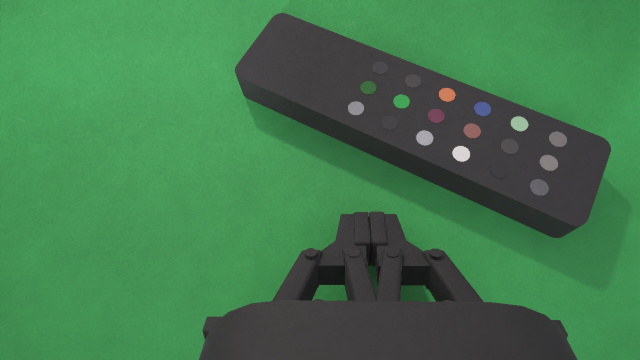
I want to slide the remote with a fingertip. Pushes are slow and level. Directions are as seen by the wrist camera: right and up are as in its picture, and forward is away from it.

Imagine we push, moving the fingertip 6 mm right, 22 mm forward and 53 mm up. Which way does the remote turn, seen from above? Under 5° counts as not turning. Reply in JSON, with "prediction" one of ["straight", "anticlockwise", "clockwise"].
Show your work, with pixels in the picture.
The push goes from (368, 223) to (376, 105).
In the picture, it goes mostly up.
The center of mass is at (407, 115). Projected to the push's height, it's at (406, 119).
The push's line passes left of the center of mass.
Pushing up, left of the center of mass, turns it clockwise.
Answer: {"prediction": "clockwise"}
